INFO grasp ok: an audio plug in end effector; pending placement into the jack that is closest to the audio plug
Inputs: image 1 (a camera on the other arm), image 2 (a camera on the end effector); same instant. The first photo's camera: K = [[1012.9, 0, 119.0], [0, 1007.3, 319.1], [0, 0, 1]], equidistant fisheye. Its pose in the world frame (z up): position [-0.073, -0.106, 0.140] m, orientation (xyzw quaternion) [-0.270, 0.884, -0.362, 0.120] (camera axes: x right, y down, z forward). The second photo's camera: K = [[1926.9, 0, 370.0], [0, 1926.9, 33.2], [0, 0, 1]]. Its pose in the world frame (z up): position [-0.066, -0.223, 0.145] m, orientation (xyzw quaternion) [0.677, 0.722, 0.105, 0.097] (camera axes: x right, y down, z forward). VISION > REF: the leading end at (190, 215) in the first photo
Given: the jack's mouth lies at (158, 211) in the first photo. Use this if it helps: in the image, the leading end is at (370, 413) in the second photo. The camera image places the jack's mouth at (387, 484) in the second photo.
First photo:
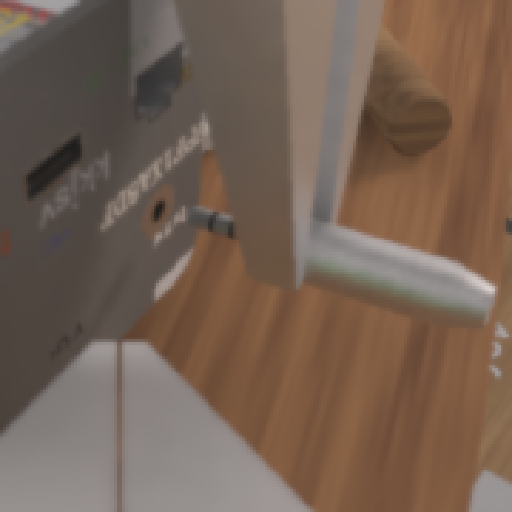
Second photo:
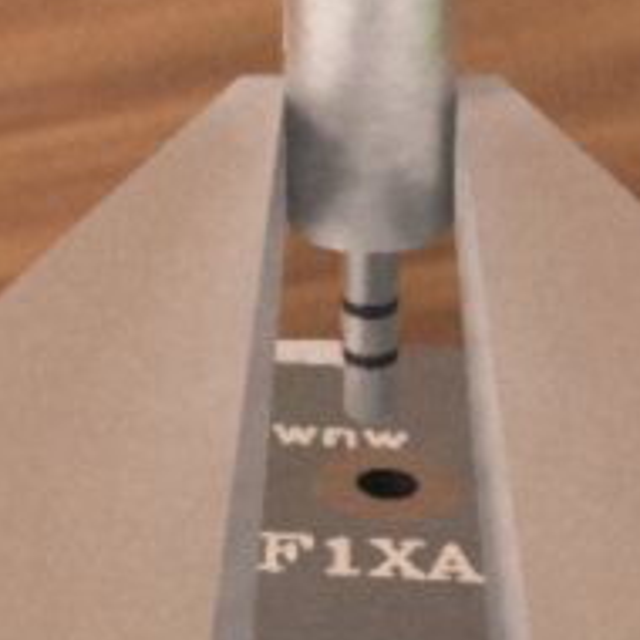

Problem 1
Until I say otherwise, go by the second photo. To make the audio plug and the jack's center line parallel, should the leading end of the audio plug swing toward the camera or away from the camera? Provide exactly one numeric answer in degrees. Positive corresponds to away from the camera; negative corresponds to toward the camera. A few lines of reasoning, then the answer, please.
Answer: If it were straight, the audio plug would be seen about 62° from end-on
It's seen about 59° from end-on
Its rear end leans 62 - 59 = 3° toward the camera, so its leading end points away from the camera
=> -3
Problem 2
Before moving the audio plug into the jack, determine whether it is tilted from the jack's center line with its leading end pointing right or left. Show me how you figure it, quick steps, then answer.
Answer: Leading end at (370, 413)
20 mm back along its center line: (370, 125)
If it were straight, that would be at (392, 118)
The difference has a component of 20.7 px left
At about 16.46 px/mm, that's 20.7 / 16.46 = 1.3 mm
Its rear end leans asin(1.3 / 20) = 4° that way, so its leading end points right
=> Right
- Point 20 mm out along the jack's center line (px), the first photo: (263, 254)
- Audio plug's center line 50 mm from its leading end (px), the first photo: (481, 305)
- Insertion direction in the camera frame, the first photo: [-0.83, -0.39, 0.41]
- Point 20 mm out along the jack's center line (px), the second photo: (409, 197)
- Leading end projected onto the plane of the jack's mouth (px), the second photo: (365, 487)
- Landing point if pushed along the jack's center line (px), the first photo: (162, 204)
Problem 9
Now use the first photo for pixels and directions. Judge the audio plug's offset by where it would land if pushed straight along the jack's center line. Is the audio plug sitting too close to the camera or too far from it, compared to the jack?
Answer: Too far
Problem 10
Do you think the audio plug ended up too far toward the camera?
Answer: No
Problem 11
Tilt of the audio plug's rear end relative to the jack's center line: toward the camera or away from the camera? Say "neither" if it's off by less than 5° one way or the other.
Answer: neither
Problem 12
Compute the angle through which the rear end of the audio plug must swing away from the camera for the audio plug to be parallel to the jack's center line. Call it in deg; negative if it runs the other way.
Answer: 0
